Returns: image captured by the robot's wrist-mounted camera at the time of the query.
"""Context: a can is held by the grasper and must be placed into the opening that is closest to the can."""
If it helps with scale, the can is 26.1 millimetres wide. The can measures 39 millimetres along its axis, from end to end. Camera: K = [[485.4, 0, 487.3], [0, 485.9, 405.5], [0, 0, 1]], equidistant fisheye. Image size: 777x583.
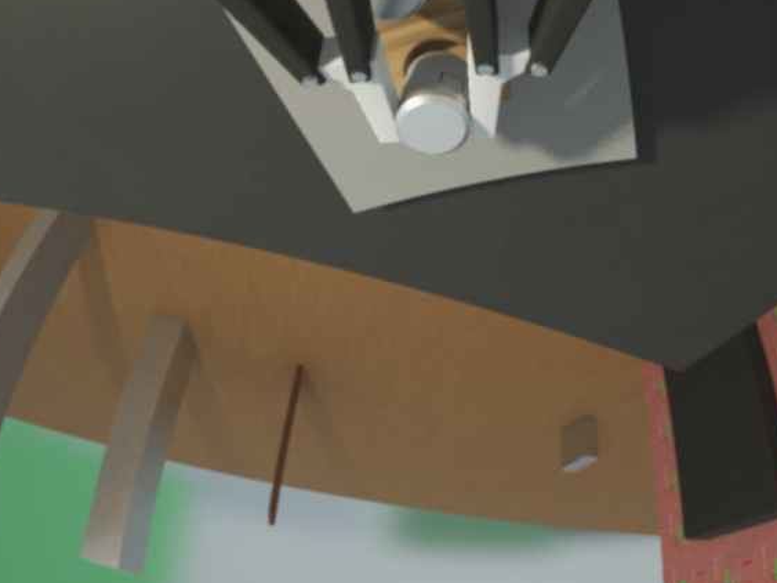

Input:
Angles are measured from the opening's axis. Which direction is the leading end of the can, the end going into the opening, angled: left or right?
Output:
left
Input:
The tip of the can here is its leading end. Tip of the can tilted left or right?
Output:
Left
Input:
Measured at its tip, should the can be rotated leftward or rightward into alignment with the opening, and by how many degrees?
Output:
Rightward, 2°
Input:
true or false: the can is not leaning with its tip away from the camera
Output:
true
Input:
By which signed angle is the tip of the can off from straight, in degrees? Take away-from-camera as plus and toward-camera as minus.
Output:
-3°
